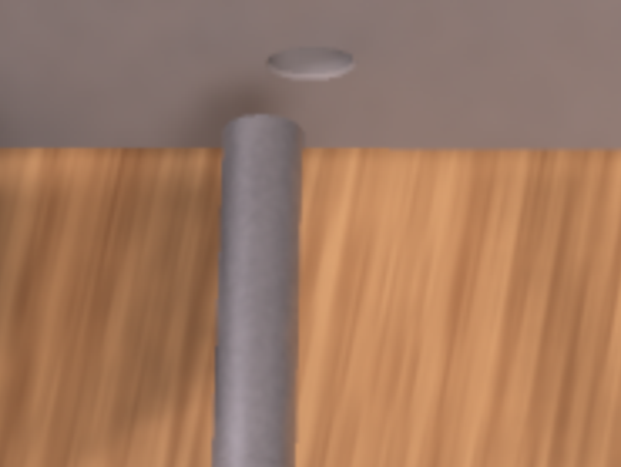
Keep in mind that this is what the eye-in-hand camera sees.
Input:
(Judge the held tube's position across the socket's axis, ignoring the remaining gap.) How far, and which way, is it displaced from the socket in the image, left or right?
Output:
4.0 mm left
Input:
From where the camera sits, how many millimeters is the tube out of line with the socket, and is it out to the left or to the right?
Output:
4.0 mm, to the left
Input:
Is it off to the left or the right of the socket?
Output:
left
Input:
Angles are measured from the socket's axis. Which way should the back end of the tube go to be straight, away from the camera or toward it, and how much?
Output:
Away from the camera, 8 degrees.
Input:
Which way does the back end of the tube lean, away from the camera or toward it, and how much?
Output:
Toward the camera, 8 degrees.
